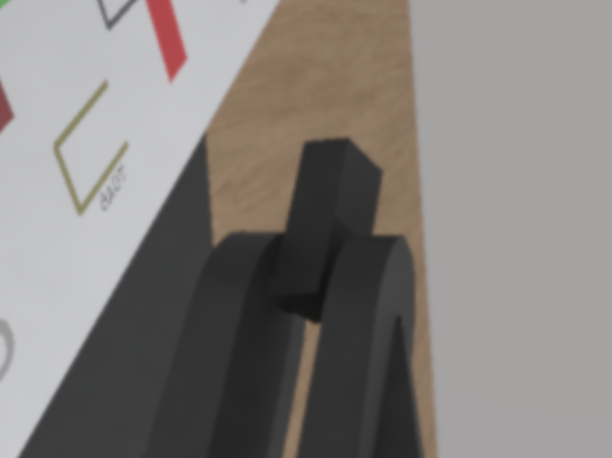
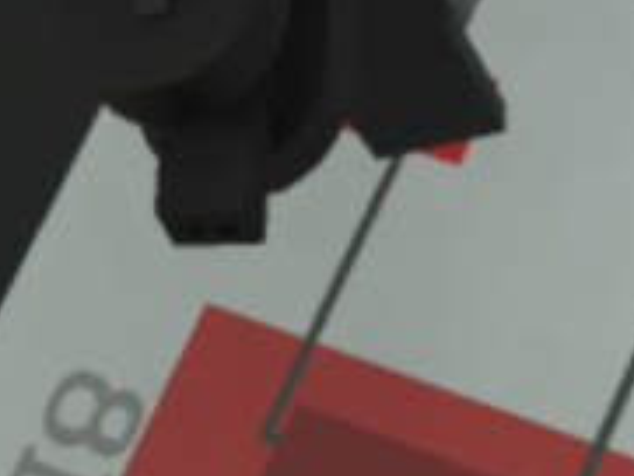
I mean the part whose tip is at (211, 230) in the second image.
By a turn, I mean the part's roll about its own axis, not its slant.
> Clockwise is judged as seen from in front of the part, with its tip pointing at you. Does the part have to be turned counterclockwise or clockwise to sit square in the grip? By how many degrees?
14.9° counterclockwise

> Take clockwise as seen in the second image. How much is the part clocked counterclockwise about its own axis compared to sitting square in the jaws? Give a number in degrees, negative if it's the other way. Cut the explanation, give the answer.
-14.9

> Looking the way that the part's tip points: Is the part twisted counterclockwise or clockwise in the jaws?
counterclockwise
